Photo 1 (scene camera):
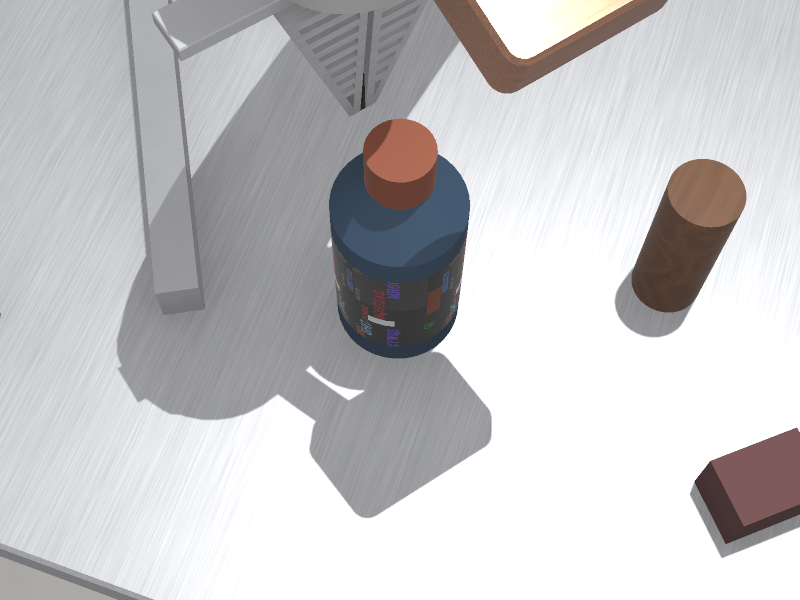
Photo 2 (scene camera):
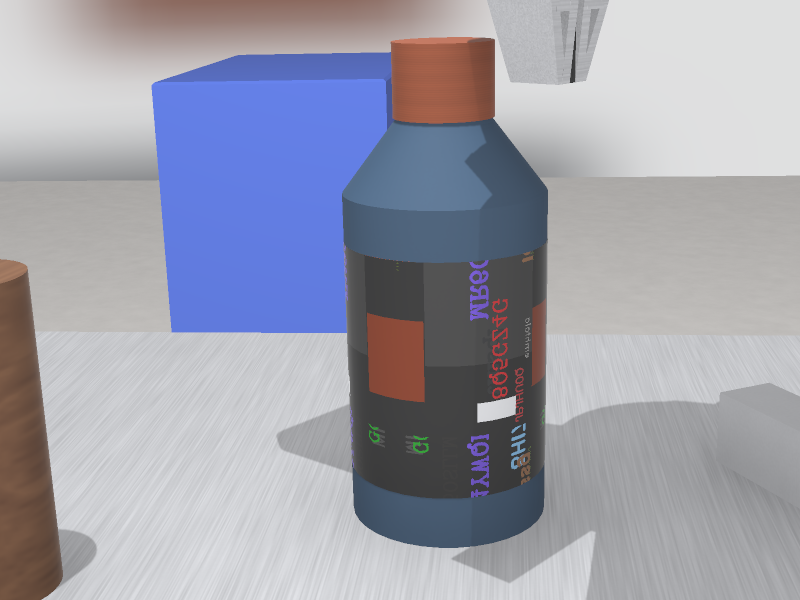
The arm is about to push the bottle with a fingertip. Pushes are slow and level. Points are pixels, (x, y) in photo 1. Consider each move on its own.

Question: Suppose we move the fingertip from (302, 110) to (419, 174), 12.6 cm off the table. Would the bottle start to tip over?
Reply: Yes.

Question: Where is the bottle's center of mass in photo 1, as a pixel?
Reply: (398, 247)

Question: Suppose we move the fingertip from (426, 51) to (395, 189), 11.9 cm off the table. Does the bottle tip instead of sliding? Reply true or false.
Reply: true
